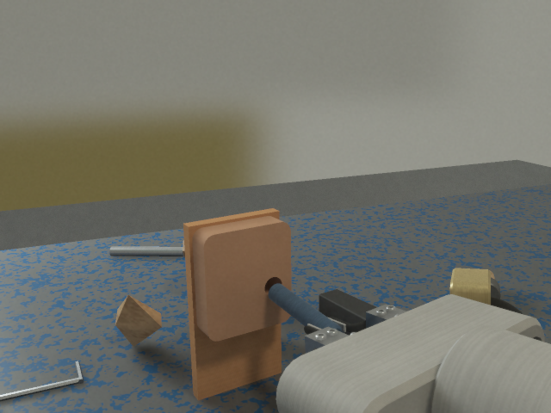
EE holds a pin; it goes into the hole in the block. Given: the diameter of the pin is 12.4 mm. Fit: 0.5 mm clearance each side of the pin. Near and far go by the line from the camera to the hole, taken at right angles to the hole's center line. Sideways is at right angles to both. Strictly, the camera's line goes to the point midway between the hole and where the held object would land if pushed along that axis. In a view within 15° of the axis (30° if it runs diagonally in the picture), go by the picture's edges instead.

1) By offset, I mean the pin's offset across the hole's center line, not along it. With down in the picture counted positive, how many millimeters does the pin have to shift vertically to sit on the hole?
-2.0 mm
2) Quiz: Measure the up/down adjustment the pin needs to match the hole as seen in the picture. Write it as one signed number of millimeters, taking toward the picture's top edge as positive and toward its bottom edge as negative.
+2.0 mm
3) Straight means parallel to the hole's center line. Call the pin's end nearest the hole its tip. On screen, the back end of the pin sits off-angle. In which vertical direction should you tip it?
Up
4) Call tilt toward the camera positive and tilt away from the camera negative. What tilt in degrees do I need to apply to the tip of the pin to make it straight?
-6.5°
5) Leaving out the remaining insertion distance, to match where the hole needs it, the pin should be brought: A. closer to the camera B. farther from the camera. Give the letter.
A
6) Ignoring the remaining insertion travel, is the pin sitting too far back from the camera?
Yes.
